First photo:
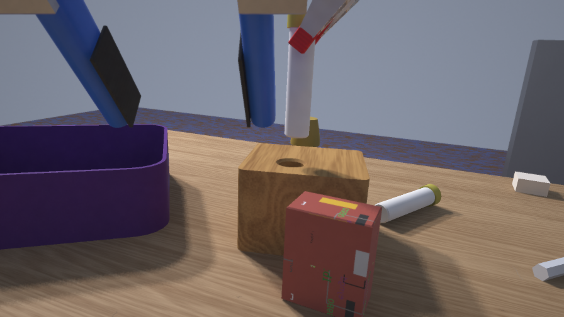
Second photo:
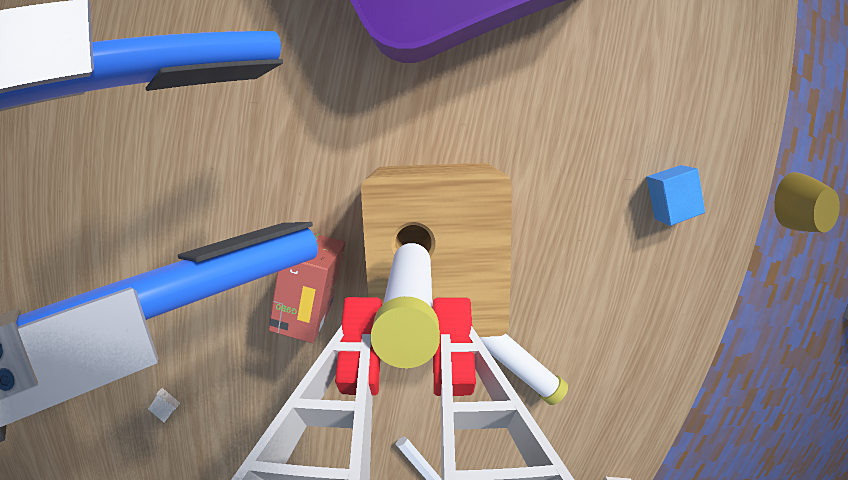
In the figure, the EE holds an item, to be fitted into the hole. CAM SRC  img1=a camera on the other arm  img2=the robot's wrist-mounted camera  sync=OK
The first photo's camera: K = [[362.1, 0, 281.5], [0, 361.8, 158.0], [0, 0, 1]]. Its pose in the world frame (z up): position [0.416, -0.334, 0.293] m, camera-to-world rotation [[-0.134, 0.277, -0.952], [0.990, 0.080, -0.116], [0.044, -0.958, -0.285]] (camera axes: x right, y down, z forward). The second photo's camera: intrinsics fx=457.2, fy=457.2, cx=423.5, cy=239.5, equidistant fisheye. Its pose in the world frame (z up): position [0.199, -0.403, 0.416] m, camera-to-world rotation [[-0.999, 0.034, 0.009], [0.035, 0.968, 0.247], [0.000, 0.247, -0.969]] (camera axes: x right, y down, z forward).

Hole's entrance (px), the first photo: (291, 162)
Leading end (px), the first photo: (296, 135)
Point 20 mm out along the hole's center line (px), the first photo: (293, 130)
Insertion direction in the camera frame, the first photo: [-0.04, 0.96, 0.28]
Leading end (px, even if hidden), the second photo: (411, 260)
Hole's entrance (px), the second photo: (413, 243)
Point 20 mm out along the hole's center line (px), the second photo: (412, 256)
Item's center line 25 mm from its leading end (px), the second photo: (409, 282)
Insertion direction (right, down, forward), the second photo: [0.00, -0.25, 0.97]
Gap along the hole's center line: 17.1 mm
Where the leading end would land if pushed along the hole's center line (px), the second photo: (412, 249)
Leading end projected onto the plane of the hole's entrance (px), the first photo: (295, 163)
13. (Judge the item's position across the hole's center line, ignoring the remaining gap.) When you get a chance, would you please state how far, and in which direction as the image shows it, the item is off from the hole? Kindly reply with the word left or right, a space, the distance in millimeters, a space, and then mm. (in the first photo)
right 2.3 mm
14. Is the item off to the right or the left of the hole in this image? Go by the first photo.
The right
